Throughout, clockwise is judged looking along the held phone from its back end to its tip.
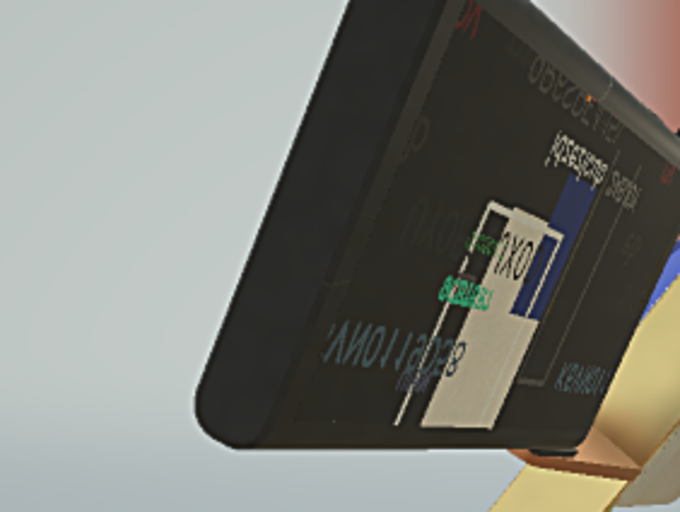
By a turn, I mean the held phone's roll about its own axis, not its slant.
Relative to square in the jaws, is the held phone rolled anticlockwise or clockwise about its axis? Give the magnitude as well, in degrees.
15 degrees clockwise
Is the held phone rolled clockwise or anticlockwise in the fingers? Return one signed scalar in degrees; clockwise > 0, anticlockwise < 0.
+15
